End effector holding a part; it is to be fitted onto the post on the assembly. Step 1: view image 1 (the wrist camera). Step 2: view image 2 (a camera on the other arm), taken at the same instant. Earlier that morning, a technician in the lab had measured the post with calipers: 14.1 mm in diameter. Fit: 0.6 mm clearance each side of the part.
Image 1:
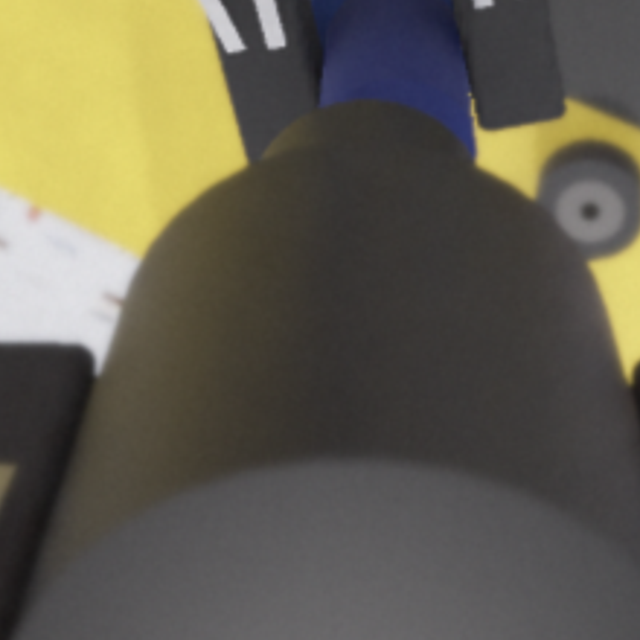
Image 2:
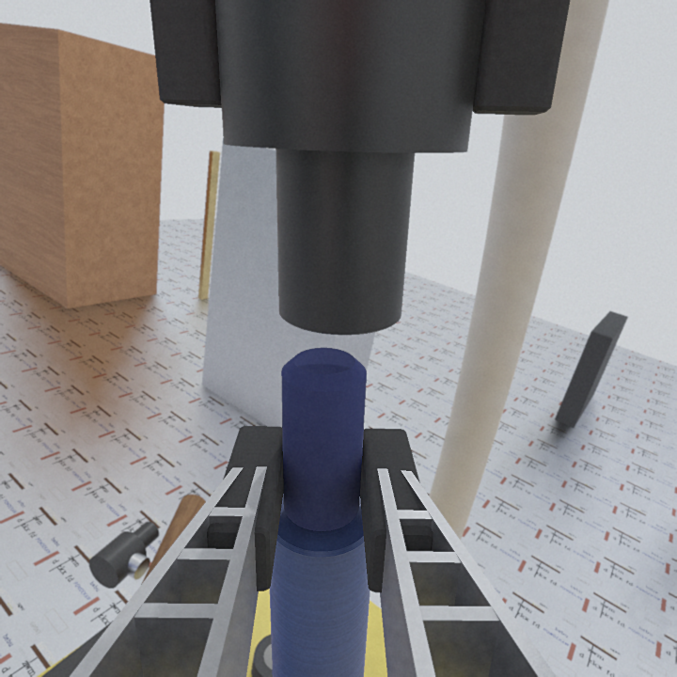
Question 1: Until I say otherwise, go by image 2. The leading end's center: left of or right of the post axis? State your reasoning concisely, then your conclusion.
Leading end at (340, 312), post at (324, 360)
Gap along the axis ≈ 8.5 mm
Pushed straight on, it lands at (338, 361)
Its miss has a component of 14.2 px right
Scale that way ≈ 6.13 px/mm
Offset = 14.2 / 6.13 = 2.3 mm
=> right
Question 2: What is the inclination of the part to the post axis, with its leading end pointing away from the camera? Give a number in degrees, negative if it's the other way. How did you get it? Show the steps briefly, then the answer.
If it were straight, the part would be seen about 70° from end-on
It's seen about 70° from end-on
Its back end leans 70 - 70 = 0°
=> 0
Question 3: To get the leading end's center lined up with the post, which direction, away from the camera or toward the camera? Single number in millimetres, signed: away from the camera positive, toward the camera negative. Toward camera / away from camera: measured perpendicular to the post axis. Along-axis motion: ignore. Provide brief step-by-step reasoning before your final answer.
Image 2: leading end at (340, 312), post at (324, 360)
Image 1: leading end at (367, 207), post at (396, 164)
Let g be the gap along the axis, d the offset away from image 2's camera, and s the offset to the right in image 2
s ≈ 2.3 mm
In image 2 it looks 7.4 mm out along the axis: 0.9 g + 0.43 d - 0.01 s = 7.4
In image 1 it looks 3.4 mm out along the axis: 0.41 g + 0.9 d + 0.16 s = 3.4
Solving: g = 8.5 mm, d = -0.5 mm
=> 0.5
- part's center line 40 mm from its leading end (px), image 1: (360, 525)
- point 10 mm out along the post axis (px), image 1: (397, 216)
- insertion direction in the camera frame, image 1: [0.00, -0.37, 0.93]
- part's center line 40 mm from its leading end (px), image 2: (349, 9)
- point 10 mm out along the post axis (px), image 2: (325, 302)
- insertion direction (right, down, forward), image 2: [-0.03, 0.92, 0.39]
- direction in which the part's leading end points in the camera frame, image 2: [-0.03, 0.92, 0.39]
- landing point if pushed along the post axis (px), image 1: (368, 163)
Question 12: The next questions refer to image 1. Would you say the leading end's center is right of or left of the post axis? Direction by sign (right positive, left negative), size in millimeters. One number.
-2.4
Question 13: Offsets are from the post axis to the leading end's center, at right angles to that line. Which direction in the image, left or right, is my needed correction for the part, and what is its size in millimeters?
Right, 2.4 mm
